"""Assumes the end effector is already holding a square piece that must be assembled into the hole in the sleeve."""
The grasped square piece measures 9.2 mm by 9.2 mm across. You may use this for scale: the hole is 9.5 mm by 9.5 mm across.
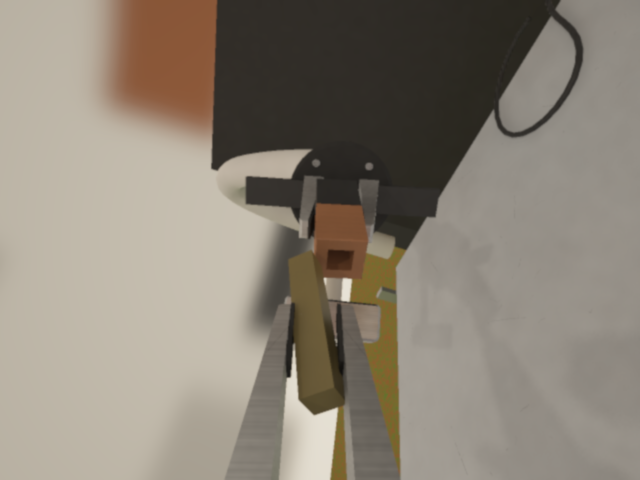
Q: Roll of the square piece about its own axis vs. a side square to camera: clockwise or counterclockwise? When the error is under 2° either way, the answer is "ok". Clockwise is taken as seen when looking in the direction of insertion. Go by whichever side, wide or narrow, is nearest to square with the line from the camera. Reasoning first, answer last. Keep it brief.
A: Across its tip, its midline runs from (293, 267) to (316, 258)
Square to the camera, that would run from (292, 264) to (317, 261)
So it's rolled about 19° counterclockwise
=> Counterclockwise
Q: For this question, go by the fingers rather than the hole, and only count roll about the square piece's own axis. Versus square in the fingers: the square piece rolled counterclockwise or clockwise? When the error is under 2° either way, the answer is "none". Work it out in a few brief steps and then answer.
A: Across its tip, its midline runs from (293, 267) to (316, 258)
Square in the fingers, that would run from (292, 264) to (317, 262)
So it's rolled about 24° counterclockwise
=> Counterclockwise
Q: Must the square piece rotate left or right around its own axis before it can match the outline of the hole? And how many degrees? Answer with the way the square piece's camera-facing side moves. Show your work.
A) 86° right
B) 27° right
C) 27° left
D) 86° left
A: Across its tip, its midline runs from (293, 267) to (316, 258)
Matched to the hole, that would run from (292, 263) to (317, 262)
So it's rolled about 27° left
=> B
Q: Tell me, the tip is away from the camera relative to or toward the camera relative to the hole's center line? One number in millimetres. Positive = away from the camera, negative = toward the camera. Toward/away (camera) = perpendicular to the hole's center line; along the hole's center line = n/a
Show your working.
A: Tip at (305, 263), hole at (339, 260)
Gap along the axis ≈ 1.1 mm
Pushed straight in, it lands at (305, 261)
Its miss has a component of 0.4 px away from the camera
Scale that way ≈ 2.11 px/mm
Offset = 0.4 / 2.11 = 0.2 mm
=> 0.2
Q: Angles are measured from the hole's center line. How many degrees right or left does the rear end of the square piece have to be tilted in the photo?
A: 7° left.
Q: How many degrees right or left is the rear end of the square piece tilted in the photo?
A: 7° right.
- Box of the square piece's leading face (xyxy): [288, 249, 321, 276]
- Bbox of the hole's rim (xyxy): [326, 249, 354, 270]
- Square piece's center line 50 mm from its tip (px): (322, 393)
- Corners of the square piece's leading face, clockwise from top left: (288, 259), (311, 249), (321, 266), (299, 276)
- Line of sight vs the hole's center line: 40°
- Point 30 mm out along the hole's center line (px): (345, 325)
